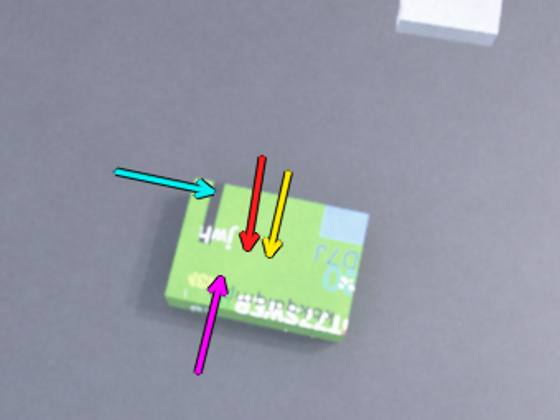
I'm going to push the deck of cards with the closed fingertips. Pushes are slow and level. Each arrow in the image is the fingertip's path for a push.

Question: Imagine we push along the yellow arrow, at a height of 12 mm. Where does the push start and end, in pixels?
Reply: From (288, 172) to (269, 254)

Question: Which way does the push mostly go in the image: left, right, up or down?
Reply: down

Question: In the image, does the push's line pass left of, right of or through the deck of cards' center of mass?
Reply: Through it

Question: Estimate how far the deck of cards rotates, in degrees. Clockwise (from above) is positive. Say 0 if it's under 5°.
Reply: 0
